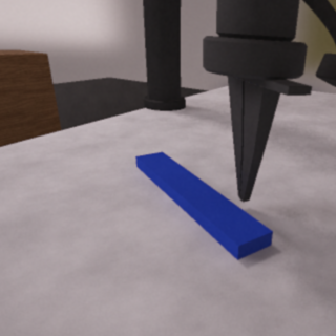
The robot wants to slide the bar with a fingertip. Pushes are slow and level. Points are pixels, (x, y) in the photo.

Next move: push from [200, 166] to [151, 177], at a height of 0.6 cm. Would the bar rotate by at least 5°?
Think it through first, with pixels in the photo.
In the photo, it goes mostly left.
The center of mass is at [190, 192].
The push's line passes above the center of mass.
Pushing left, above the center of mass, turns it counterclockwise.
Answer: Yes.
